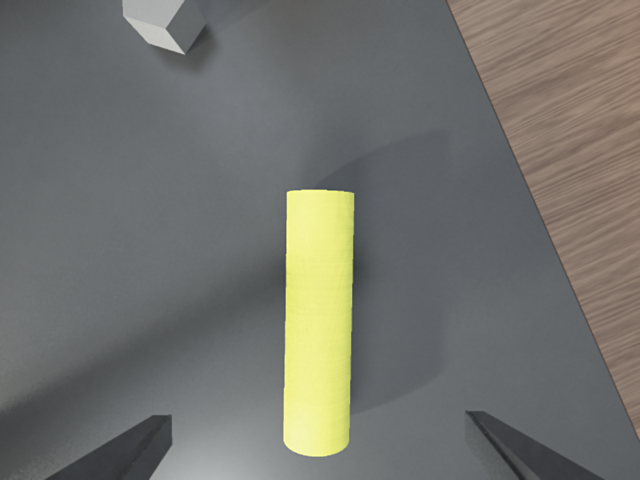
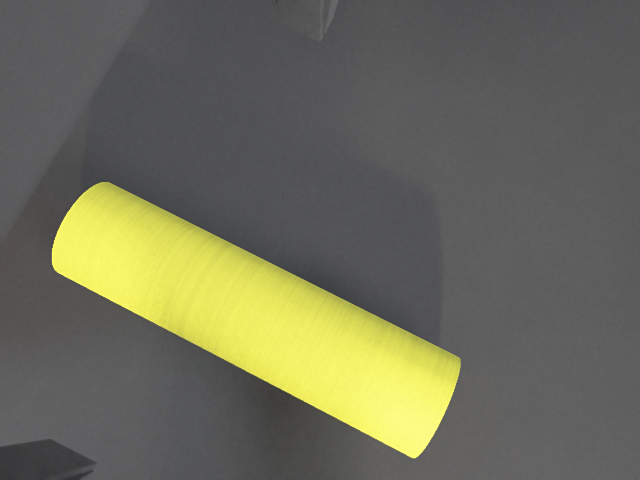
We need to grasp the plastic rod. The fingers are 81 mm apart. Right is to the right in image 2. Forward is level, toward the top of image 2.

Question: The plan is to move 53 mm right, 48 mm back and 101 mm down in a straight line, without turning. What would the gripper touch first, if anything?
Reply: Nothing
